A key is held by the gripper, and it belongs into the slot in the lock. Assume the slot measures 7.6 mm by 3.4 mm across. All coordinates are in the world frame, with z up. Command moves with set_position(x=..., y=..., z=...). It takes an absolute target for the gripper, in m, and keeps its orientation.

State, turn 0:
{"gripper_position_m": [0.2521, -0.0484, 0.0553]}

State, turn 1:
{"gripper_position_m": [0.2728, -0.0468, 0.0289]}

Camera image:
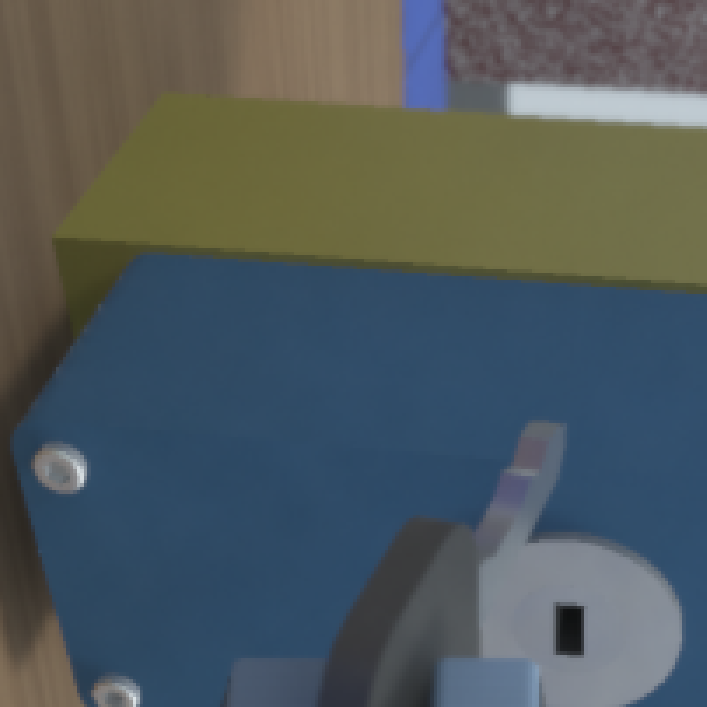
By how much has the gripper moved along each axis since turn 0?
[0.0207, 0.0016, -0.0264]
